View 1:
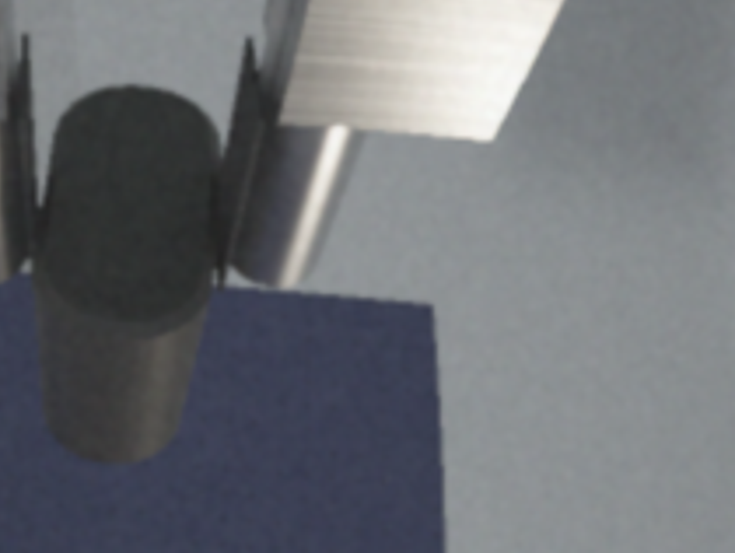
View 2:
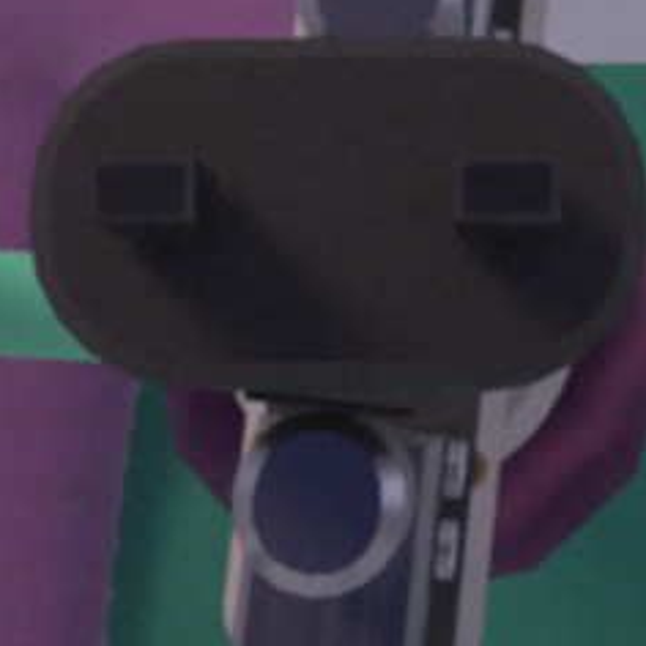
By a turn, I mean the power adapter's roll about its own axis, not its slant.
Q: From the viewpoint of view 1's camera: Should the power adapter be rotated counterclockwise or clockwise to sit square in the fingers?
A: Counterclockwise
